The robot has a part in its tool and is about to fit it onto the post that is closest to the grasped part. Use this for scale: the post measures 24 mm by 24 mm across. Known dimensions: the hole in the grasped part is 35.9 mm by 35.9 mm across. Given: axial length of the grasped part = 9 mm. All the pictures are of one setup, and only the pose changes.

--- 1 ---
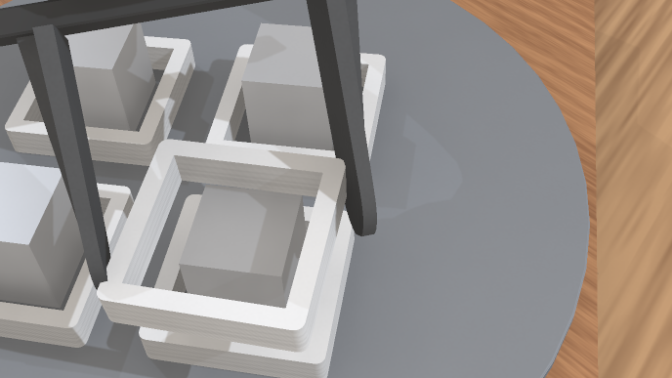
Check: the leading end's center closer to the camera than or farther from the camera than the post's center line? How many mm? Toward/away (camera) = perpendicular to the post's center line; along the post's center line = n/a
6.9 mm closer

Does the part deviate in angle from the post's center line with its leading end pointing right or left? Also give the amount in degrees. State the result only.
2° right

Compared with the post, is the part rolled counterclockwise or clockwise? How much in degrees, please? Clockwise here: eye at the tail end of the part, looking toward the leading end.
2° clockwise

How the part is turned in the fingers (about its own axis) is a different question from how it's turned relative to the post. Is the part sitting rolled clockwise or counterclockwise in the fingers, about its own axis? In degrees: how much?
26° clockwise

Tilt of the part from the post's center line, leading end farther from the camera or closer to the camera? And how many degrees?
1° farther

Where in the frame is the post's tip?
x=242, y=228

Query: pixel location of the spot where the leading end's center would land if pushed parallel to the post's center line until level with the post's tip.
x=233, y=254

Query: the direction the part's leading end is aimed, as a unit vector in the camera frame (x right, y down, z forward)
[0.10, 0.61, 0.78]

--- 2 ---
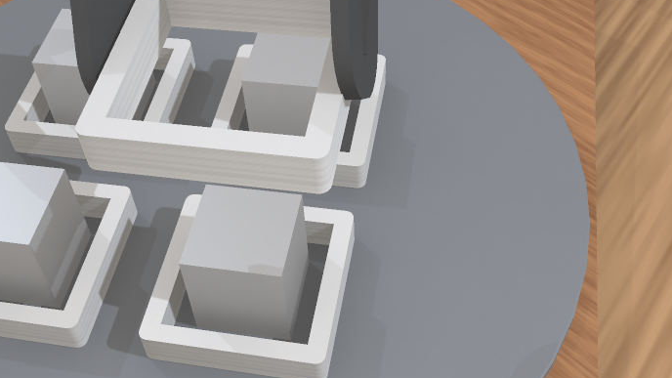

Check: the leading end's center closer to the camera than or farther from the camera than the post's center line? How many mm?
3.0 mm closer

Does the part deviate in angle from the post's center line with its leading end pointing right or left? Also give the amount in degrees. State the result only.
0°

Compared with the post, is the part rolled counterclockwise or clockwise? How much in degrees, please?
0°

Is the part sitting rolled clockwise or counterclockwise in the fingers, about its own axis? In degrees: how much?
0°

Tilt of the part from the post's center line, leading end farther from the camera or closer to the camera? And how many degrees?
0°

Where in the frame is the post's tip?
x=242, y=228

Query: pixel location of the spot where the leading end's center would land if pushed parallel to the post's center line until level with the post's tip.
x=258, y=235

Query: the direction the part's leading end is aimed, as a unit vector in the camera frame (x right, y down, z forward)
[0.08, 0.63, 0.77]

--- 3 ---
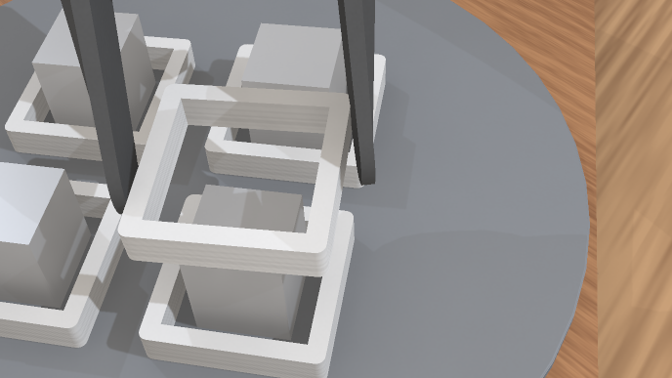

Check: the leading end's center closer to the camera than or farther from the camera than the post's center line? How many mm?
6.3 mm farther

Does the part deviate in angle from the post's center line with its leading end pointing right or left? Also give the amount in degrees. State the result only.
1° right

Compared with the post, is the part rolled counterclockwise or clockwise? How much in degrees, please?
2° counterclockwise

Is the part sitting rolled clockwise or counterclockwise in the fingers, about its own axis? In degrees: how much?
14° clockwise

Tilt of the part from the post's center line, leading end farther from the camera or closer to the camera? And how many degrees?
2° farther

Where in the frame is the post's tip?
x=242, y=228

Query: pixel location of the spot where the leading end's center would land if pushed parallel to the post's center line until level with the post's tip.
x=248, y=206

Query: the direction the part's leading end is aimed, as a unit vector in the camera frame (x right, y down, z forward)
[0.09, 0.61, 0.79]

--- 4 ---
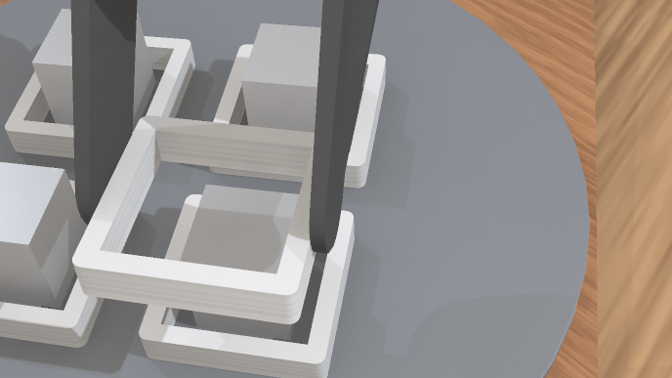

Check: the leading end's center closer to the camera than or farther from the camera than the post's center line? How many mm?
8.9 mm closer

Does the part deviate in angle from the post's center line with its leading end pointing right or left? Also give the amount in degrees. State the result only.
2° left

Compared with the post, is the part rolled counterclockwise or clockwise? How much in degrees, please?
0°

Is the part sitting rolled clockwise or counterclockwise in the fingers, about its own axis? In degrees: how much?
0°

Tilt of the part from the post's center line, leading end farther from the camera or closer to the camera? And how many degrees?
4° closer

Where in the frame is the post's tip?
x=242, y=228

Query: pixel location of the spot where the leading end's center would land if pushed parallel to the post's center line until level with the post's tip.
x=224, y=263

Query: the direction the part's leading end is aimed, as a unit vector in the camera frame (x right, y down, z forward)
[0.05, 0.69, 0.72]

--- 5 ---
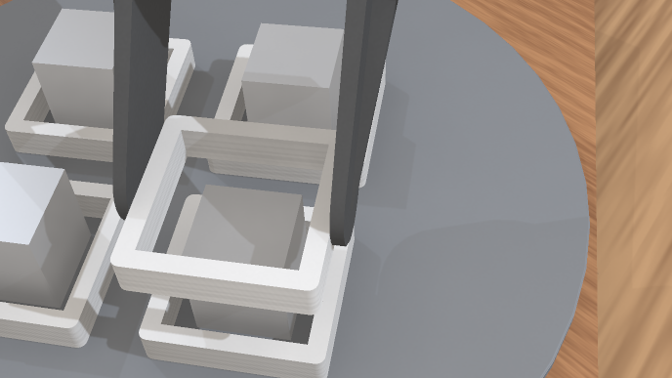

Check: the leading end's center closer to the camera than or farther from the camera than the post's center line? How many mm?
0.0 mm

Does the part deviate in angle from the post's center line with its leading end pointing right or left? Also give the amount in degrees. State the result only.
0°

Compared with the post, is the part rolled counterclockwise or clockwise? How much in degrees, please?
0°

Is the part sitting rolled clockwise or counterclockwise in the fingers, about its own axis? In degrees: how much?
0°

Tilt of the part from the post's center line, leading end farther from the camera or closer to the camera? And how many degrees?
0°

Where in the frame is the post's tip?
x=242, y=228

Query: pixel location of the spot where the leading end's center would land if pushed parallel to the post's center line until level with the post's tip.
x=242, y=228

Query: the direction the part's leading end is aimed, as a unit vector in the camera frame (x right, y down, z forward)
[0.07, 0.64, 0.77]

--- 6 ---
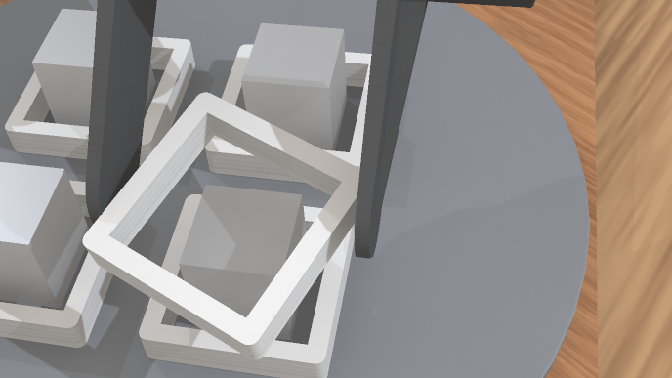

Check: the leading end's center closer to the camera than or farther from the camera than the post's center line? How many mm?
6.3 mm closer

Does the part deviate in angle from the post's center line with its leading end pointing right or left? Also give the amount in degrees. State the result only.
4° right

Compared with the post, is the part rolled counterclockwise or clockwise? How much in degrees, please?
23° clockwise

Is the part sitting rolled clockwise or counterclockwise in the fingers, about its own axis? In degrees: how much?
23° clockwise

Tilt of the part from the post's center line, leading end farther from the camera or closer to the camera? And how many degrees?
10° farther

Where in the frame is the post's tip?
x=242, y=228

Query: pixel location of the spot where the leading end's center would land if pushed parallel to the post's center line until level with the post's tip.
x=237, y=251

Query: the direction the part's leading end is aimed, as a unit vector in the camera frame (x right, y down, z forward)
[0.11, 0.48, 0.87]

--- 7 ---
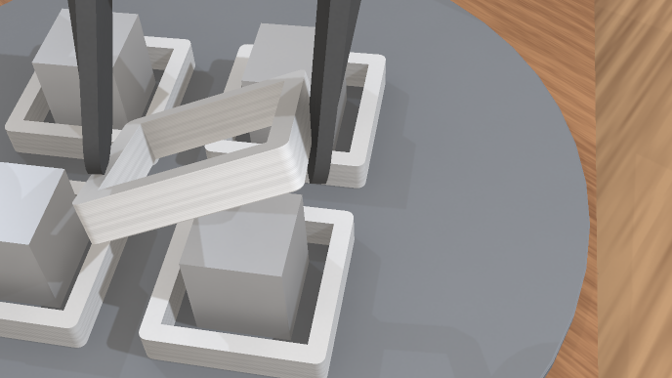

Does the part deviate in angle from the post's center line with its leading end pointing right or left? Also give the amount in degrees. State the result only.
10° right

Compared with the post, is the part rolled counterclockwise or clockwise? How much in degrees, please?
11° counterclockwise

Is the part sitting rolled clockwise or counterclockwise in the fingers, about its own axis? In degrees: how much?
9° clockwise

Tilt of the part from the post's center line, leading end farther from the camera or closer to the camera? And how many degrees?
27° closer

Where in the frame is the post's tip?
x=242, y=228

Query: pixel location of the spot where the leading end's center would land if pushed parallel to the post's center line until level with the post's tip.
x=225, y=229

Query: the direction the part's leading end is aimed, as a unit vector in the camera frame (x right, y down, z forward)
[0.32, 0.86, 0.39]

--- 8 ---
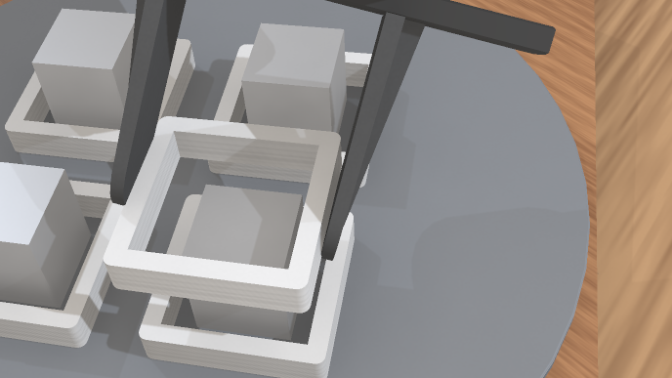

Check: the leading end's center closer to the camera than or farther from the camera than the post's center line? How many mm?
2.5 mm farther

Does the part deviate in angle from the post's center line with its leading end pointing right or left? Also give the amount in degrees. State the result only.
0°

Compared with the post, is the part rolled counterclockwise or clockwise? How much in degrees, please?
0°

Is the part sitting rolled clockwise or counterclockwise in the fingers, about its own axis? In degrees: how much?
1° counterclockwise

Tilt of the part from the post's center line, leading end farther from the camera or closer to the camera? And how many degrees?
0°

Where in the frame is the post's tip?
x=242, y=228

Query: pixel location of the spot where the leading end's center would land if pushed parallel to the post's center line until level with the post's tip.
x=232, y=222

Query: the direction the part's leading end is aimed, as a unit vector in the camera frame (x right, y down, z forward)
[0.08, 0.64, 0.77]
